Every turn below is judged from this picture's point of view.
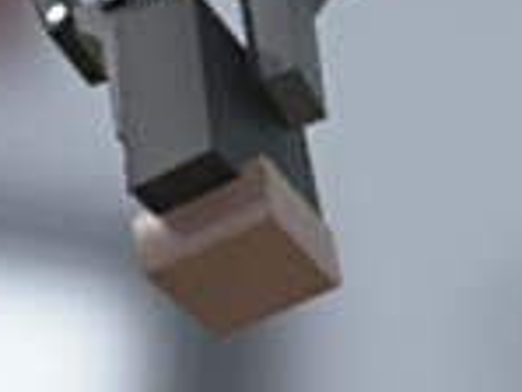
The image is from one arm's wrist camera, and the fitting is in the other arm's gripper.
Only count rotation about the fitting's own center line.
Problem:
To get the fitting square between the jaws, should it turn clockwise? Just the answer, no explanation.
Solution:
yes
